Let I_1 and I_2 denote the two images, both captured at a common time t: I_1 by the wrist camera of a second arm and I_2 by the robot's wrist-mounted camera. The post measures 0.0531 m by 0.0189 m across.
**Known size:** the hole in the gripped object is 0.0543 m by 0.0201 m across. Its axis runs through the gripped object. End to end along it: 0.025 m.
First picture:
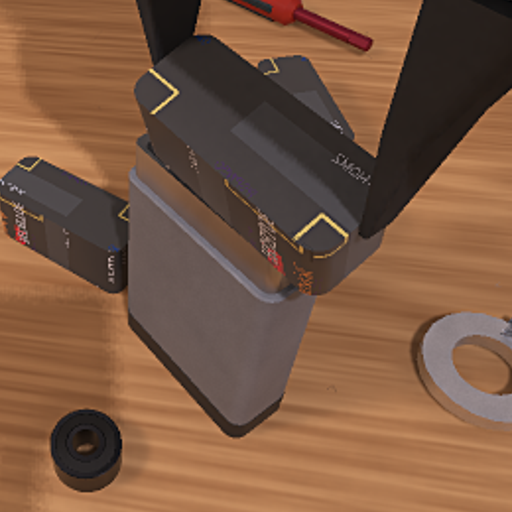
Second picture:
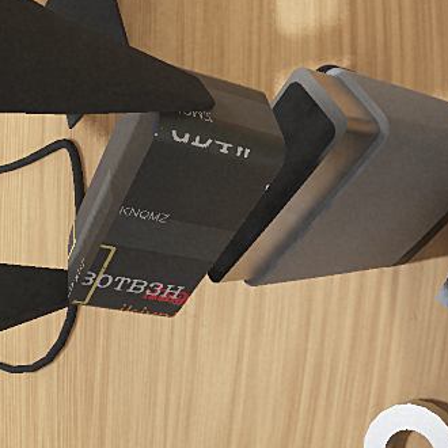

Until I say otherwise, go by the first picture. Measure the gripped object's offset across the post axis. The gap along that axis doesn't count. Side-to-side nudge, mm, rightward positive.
-8 mm
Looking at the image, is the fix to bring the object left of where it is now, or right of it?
The fix is to bring it left.
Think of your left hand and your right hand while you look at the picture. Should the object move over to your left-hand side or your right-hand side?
It should move over to the left-hand side.
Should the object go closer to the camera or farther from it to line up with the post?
Farther
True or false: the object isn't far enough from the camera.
True
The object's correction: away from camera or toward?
Away from the camera.
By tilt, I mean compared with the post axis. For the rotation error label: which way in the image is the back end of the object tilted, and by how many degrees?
Left, 8°
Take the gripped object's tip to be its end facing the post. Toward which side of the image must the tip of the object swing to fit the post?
Left
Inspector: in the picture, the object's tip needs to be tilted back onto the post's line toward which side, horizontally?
Left
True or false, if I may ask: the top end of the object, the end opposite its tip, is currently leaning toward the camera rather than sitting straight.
True
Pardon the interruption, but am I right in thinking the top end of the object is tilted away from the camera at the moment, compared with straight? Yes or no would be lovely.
No
